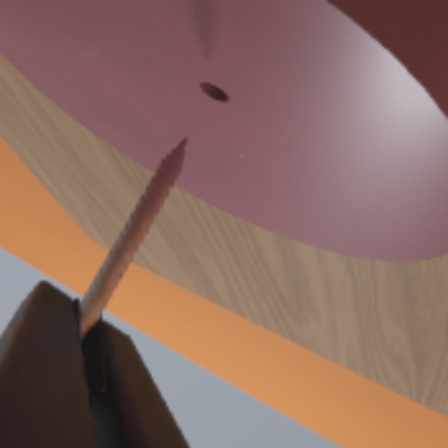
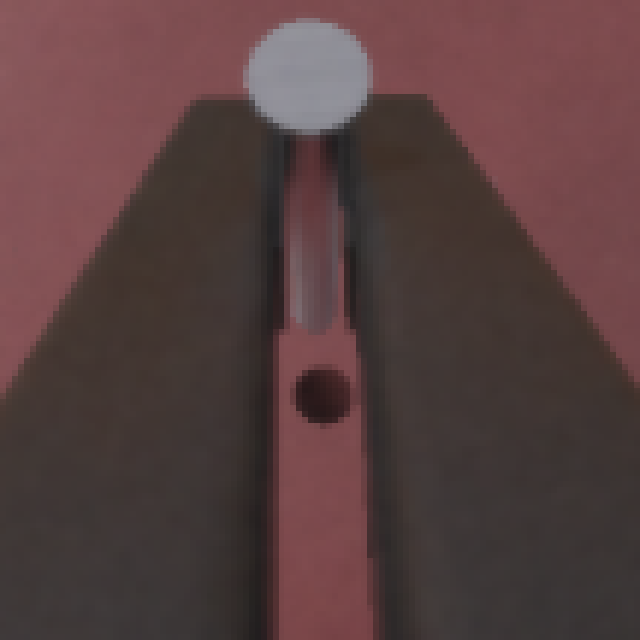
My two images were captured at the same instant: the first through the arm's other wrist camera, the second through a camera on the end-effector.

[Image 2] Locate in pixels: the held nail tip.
(316, 333)
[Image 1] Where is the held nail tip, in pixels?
(186, 138)
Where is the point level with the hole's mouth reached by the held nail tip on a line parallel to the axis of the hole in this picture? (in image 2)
(318, 375)
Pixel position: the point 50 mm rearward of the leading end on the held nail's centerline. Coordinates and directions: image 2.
(309, 85)
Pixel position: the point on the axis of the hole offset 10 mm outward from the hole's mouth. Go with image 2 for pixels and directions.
(321, 349)
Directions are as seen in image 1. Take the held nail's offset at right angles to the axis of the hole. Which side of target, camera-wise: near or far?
Far.
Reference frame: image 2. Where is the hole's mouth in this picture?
(323, 395)
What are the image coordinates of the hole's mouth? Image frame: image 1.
(214, 92)
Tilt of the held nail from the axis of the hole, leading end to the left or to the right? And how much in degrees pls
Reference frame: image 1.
left, 1.5°
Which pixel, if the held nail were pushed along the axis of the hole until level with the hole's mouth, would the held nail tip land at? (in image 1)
(211, 95)
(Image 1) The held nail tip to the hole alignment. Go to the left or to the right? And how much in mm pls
right, 0.2 mm
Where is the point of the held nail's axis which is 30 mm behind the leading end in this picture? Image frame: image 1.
(103, 286)
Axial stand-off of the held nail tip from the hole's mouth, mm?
9.3 mm
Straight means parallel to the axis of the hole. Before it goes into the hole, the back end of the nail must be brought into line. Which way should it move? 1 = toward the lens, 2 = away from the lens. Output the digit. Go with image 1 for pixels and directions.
2
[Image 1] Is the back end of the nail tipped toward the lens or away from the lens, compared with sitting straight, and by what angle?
Toward the lens, 5.5°
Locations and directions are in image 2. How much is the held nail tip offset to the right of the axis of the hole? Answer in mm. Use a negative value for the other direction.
-0.4
